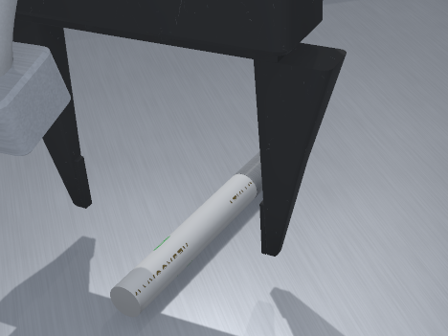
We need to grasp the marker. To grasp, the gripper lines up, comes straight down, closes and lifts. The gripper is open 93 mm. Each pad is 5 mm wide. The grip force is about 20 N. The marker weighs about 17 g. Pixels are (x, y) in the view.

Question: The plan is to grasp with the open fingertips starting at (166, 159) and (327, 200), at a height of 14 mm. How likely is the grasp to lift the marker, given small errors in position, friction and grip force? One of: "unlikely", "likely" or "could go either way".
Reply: unlikely
